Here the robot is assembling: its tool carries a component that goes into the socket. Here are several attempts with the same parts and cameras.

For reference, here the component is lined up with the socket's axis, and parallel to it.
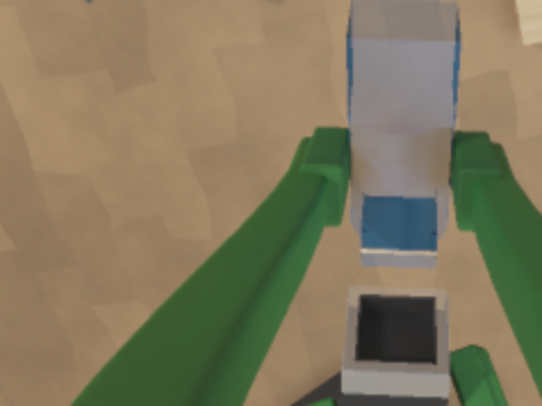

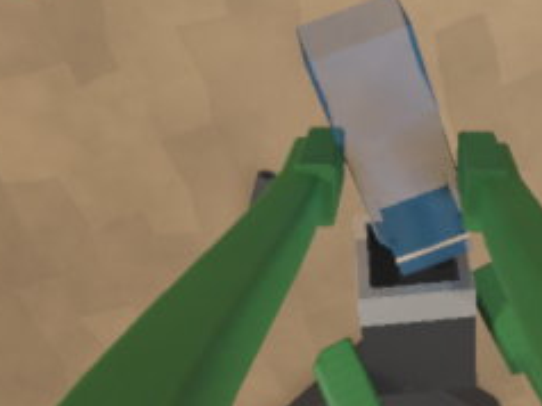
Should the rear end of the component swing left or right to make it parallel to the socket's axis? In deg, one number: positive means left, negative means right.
-12

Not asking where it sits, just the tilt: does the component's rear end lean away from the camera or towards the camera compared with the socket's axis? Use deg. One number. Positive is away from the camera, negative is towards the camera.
0

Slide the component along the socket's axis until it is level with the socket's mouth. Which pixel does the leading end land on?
[429, 246]

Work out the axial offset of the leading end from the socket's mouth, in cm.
0.2 cm

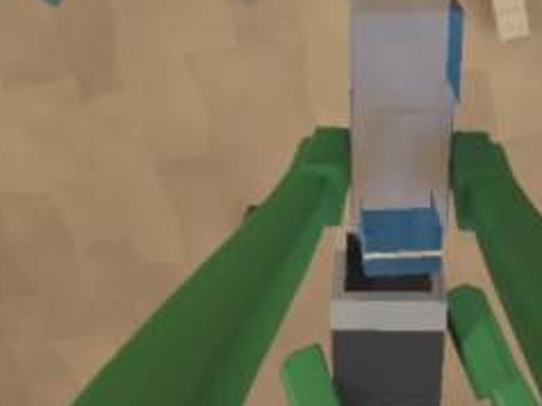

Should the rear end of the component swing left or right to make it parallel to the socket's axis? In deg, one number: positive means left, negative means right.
0

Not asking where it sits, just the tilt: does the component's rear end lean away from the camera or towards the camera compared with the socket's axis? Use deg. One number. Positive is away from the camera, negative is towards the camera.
6

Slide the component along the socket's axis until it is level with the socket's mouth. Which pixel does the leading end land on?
[397, 277]

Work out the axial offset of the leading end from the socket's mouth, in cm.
0.7 cm

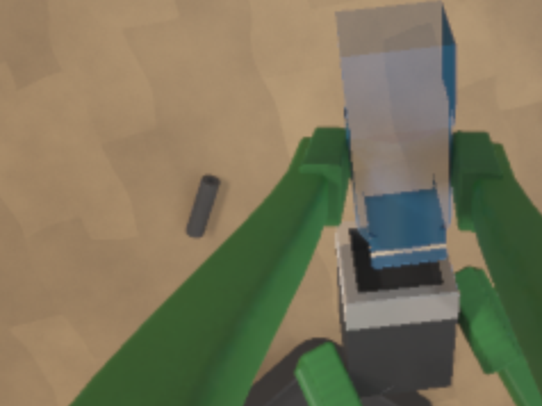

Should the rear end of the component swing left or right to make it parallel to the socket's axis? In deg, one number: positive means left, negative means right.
-3

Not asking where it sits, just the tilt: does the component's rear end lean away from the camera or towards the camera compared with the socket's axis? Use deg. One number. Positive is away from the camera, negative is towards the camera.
-4

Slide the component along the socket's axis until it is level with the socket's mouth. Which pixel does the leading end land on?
[403, 258]

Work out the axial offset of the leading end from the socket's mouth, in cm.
0.6 cm

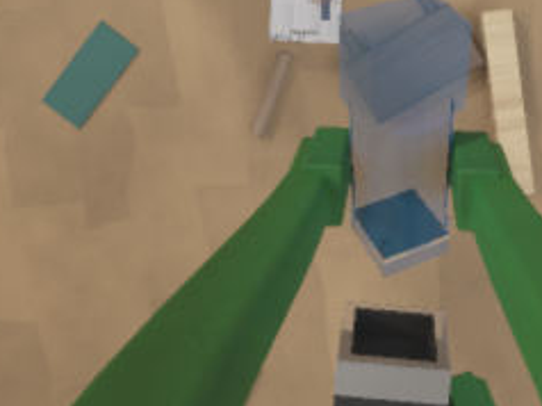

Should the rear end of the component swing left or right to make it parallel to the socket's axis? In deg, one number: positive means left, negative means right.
-3

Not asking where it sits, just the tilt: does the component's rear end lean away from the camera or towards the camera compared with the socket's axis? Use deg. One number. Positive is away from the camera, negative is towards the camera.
-20

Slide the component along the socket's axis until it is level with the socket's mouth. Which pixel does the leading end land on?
[389, 338]

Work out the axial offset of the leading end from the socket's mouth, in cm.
2.2 cm

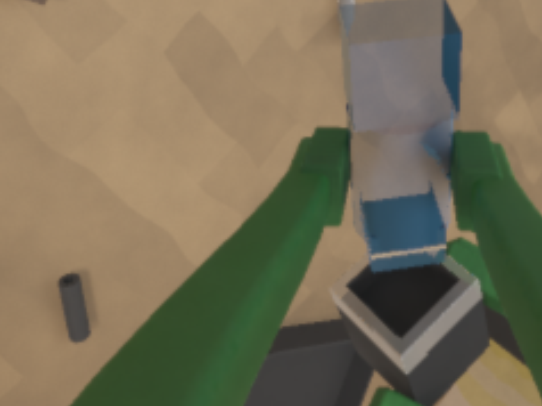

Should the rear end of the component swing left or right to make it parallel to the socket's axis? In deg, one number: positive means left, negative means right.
11

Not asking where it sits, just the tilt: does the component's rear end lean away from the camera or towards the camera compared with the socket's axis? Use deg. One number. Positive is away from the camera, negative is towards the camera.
9

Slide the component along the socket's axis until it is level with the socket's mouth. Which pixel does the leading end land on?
[410, 272]

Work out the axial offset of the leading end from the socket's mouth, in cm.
1.2 cm

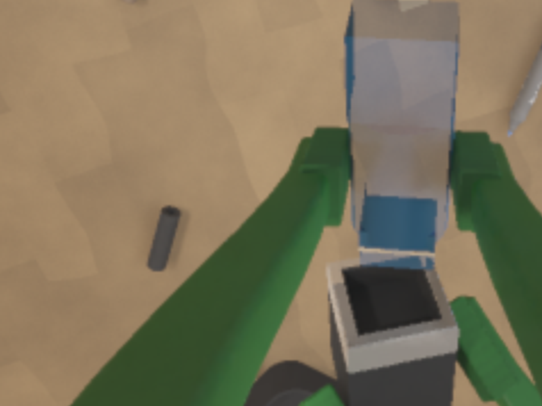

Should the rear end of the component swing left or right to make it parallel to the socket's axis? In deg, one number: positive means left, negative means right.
0

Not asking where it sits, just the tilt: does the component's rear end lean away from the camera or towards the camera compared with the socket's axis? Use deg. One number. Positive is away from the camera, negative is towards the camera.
0

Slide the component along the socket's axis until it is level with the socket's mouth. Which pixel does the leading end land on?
[397, 285]

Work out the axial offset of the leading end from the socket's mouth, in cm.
1.3 cm

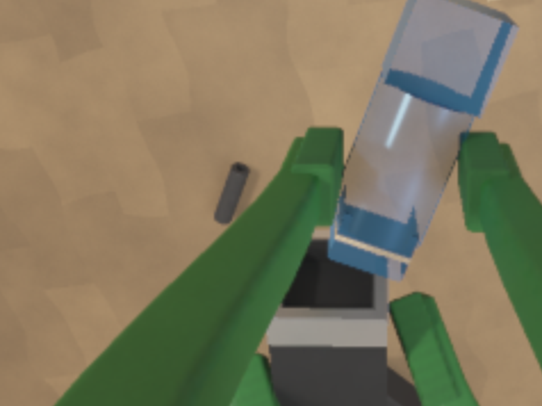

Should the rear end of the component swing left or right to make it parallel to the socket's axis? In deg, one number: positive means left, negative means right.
22

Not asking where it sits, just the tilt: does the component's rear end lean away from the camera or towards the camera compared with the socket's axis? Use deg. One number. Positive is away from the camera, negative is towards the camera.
19

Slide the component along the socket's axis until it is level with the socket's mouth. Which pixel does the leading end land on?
[363, 272]

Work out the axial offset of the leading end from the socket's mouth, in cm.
0.6 cm
